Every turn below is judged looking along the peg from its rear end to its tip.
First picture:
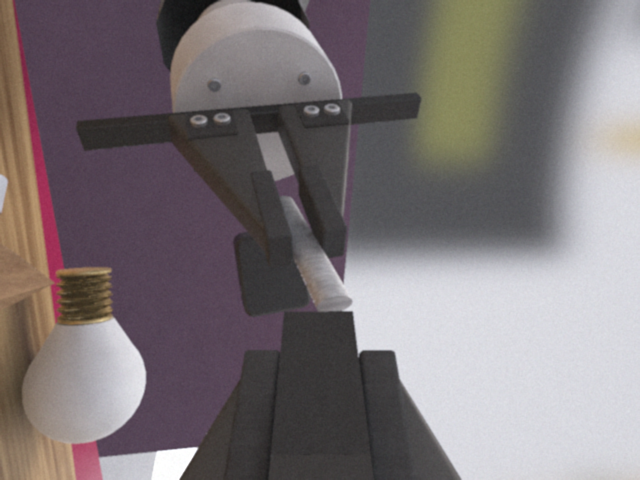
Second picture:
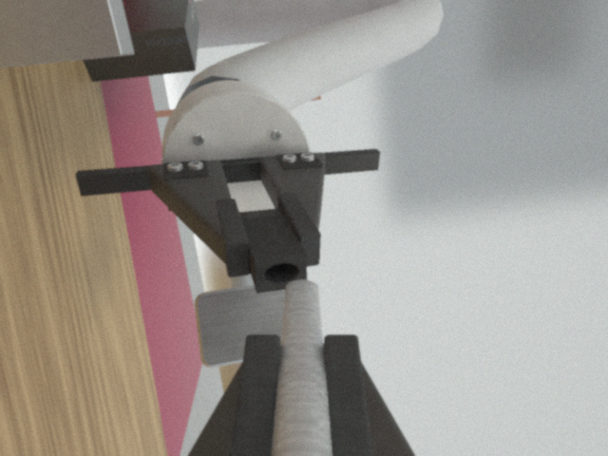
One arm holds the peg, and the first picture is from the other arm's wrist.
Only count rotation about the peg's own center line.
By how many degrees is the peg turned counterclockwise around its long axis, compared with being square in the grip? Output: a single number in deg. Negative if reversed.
0
